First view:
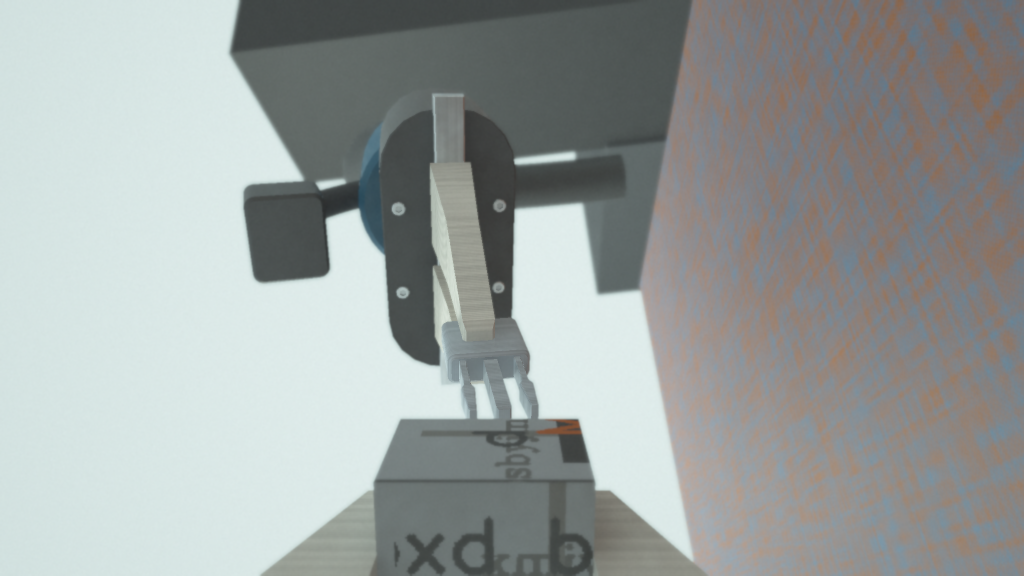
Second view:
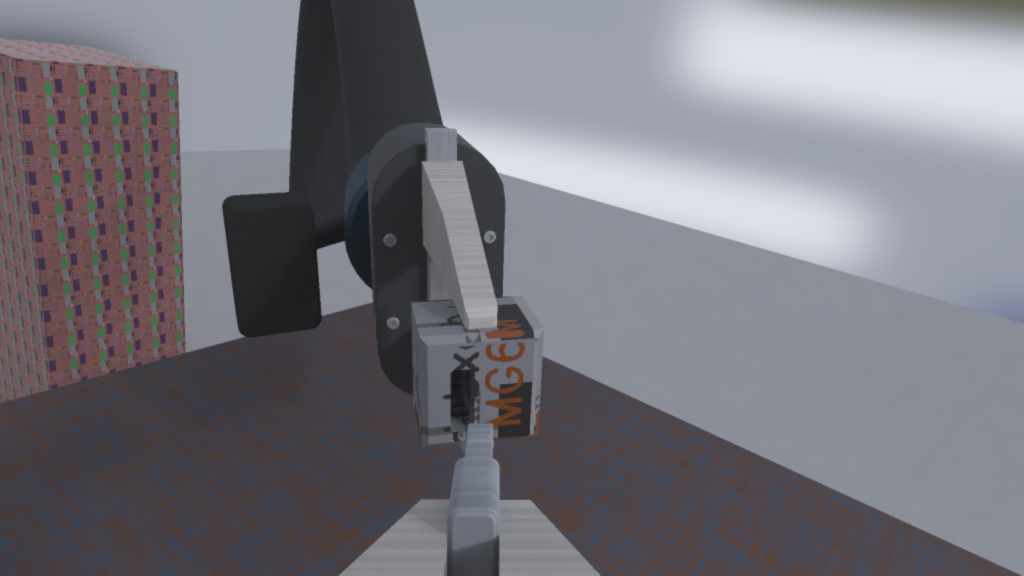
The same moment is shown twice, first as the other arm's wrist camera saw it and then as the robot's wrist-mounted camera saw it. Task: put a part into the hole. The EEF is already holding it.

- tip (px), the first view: [504, 418]
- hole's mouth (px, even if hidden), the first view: [502, 468]
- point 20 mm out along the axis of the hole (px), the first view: [503, 426]
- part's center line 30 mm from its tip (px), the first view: [485, 354]
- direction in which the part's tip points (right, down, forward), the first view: [0.18, 0.40, -0.90]
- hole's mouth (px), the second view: [462, 401]
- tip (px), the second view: [480, 456]
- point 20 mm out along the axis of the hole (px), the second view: [475, 443]
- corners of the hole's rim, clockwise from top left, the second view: [450, 370], [475, 368], [474, 430], [450, 432]
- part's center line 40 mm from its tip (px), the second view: [473, 558]
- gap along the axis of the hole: 25 mm
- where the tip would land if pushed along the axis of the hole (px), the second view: [463, 401]
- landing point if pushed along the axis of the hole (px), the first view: [503, 469]
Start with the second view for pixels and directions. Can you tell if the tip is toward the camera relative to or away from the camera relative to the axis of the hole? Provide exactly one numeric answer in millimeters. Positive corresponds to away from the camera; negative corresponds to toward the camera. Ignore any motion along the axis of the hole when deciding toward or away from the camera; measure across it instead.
0
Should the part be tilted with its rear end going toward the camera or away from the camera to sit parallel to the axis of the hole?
away
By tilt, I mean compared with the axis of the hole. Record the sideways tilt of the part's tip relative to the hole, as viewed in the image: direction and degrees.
Right, 9.1°
